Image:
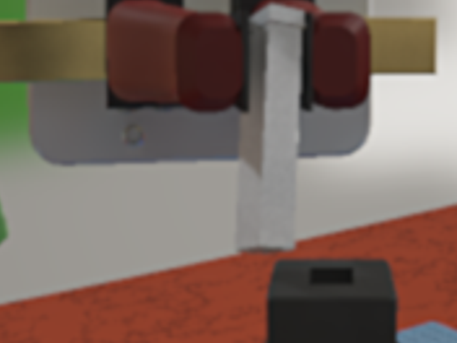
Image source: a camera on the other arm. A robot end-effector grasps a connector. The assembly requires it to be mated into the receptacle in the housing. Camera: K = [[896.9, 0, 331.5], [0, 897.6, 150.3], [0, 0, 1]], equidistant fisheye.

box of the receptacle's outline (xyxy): [309, 267, 354, 284]
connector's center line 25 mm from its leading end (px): [271, 51]
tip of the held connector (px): [263, 251]
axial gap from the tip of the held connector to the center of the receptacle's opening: 2.9 mm

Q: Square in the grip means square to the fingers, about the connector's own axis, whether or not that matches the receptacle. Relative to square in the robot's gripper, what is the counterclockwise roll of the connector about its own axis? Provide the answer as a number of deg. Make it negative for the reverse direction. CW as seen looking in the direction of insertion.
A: 18

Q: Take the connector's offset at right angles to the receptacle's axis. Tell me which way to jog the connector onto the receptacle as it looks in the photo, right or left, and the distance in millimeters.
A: Right, 8.1 millimeters
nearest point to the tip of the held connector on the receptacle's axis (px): [331, 252]
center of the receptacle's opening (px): [331, 276]

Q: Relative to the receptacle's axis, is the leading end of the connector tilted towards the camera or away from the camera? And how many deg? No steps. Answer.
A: towards, 19 degrees

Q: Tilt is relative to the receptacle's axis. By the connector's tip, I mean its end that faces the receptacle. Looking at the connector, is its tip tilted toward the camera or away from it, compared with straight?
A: toward
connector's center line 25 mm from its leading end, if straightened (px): [261, 41]
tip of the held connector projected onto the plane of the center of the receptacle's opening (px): [264, 274]
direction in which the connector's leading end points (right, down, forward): [-0.02, 0.98, -0.20]
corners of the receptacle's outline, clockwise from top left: [310, 267], [353, 267], [354, 284], [309, 284]

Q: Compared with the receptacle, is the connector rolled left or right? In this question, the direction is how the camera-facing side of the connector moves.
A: right

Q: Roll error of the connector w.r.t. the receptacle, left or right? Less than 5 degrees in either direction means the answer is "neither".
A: right
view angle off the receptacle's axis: 74 degrees
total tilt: 19 degrees
